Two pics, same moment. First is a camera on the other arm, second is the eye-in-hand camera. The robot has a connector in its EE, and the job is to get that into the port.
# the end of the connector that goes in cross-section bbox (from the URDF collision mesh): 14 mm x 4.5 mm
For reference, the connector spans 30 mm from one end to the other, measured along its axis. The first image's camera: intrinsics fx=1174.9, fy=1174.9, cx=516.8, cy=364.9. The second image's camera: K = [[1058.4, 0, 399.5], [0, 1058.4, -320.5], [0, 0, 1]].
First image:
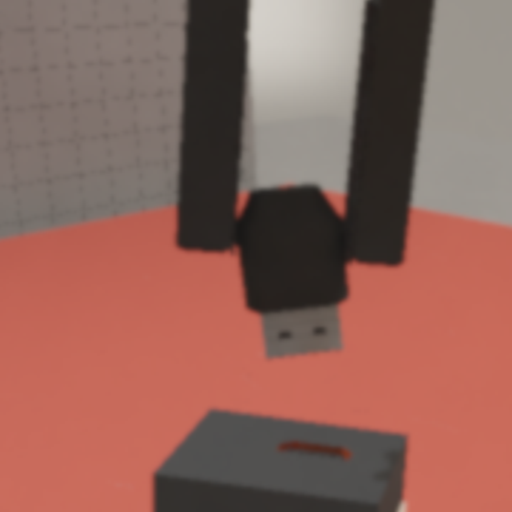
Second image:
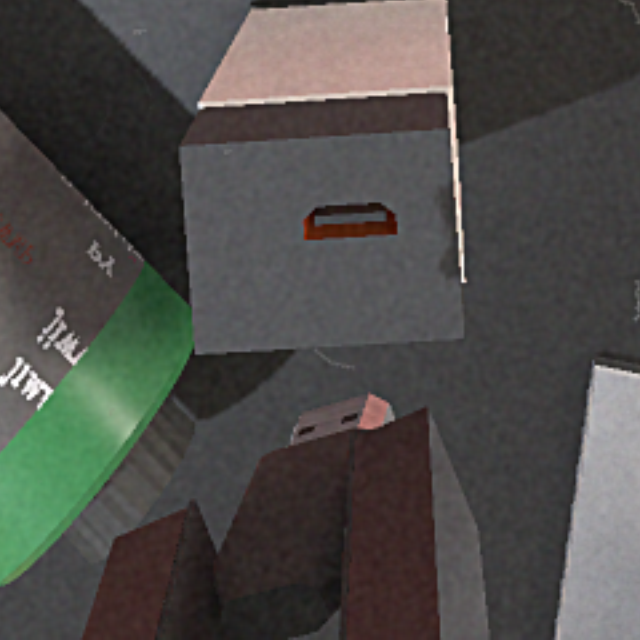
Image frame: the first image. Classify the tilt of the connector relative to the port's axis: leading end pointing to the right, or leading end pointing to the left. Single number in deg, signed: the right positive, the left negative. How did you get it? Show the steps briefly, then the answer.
Leading end at (304, 351)
20 mm back along its center line: (291, 244)
If it were straight, that would be at (309, 245)
The difference has a component of 18.2 px to the left
At about 5.8 px/mm, that's 18.2 / 5.8 = 3.1 mm
Its tail end leans asin(3.1 / 20) = 9° that way, so its leading end points to the right
Answer: 9
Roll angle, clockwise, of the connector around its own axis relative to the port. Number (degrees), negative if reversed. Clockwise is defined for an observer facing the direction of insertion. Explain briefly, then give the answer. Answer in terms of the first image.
Across its leading end, its midline runs from (265, 356) to (343, 346)
Matched to the port, that would run from (266, 352) to (342, 350)
So it's rolled about 18° anticlockwise
Answer: -18
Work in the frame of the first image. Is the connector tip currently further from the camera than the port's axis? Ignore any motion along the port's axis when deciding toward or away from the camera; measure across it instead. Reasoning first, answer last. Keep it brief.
The first image: leading end at (304, 351), port at (315, 449)
The second image: leading end at (342, 418), port at (349, 221)
Let g be the gap along the axis, d the offset away from the first image's camera, and s the offset to the right in the first image
s ≈ -3.0 mm
In the first image it looks 17.6 mm out along the axis: 0.91 g + 0.42 d = 17.6
In the second image it looks 23.1 mm out along the axis: 0.45 g - 0.8 d - 0.4 s = 23.1
Solving: g = 25.4 mm, d = -13.1 mm
Answer: No
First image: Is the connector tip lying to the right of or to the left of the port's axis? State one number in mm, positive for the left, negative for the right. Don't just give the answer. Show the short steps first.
Leading end at (304, 351), port at (315, 449)
Gap along the axis ≈ 25.5 mm
Pushed straight in, it lands at (298, 478)
Its miss has a component of 15.7 px to the left
Scale that way ≈ 5.23 px/mm
Offset = 15.7 / 5.23 = 3.0 mm
Answer: 3.0
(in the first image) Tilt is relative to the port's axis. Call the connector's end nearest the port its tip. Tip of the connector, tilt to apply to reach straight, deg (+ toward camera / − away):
-2°
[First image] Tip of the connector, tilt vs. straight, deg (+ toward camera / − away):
2°
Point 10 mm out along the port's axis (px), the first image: (318, 403)
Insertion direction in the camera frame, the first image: [-0.11, 0.93, 0.35]
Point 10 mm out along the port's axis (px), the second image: (344, 255)
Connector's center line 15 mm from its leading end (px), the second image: (311, 505)
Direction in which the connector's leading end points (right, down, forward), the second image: [0.19, -0.01, 0.98]
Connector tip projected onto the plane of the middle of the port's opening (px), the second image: (356, 306)
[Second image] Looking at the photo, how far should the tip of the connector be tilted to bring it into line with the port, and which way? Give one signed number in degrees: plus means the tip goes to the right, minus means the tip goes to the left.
-9°
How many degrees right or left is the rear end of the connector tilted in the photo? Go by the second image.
9° left.
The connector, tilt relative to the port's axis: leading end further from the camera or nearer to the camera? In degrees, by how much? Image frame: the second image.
2° nearer
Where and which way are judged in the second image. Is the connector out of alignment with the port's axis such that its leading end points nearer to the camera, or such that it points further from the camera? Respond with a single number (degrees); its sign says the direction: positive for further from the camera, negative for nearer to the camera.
-2
